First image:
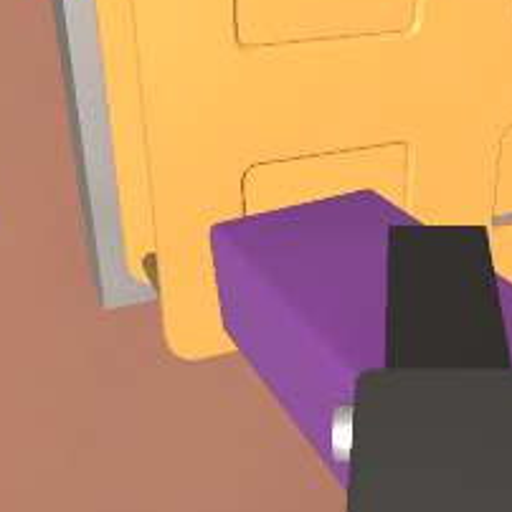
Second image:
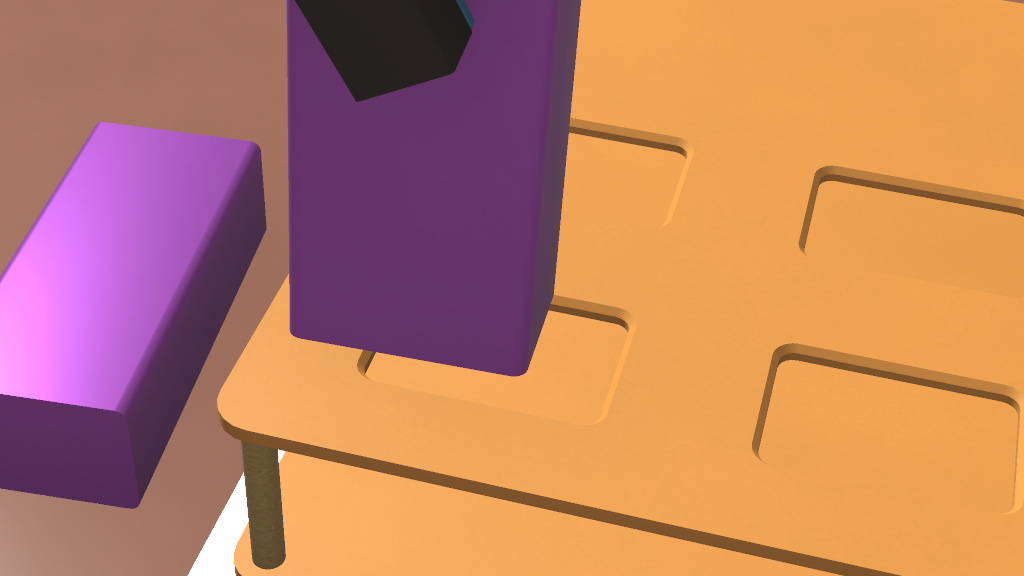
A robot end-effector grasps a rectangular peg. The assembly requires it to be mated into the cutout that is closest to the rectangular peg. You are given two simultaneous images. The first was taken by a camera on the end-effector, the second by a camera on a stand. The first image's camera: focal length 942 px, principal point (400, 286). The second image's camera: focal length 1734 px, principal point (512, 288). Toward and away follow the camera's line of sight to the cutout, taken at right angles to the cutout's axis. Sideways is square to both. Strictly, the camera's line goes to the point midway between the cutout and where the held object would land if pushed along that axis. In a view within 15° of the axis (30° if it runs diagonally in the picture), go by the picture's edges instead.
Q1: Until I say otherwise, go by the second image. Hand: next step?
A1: Tilt the rectangular peg's back end 6° toward the viewer, pivoting on its leading end. Twist it 3° clockwise, as seen from its back end. Move the rectangular peg 10.6 mm to the right and 2.1 mm away from the viewer. Then guide it straight in.
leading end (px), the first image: (300, 261)
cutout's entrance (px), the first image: (331, 212)
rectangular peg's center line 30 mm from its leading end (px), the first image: (370, 326)
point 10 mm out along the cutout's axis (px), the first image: (352, 234)
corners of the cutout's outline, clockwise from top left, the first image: (245, 169), (411, 144), (405, 249), (250, 281)
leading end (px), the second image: (424, 311)
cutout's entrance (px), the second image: (499, 343)
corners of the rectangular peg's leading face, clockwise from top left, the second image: (334, 249), (556, 287), (524, 378), (285, 336)
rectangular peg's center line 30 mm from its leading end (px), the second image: (433, 121)
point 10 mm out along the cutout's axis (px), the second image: (501, 290)
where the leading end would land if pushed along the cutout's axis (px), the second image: (424, 351)
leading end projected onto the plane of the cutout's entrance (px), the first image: (285, 243)
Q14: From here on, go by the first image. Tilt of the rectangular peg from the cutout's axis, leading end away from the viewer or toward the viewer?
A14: away
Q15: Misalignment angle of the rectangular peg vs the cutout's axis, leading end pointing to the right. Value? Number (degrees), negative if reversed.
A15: -4
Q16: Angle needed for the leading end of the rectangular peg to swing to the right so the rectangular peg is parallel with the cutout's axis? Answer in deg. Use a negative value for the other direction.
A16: 4
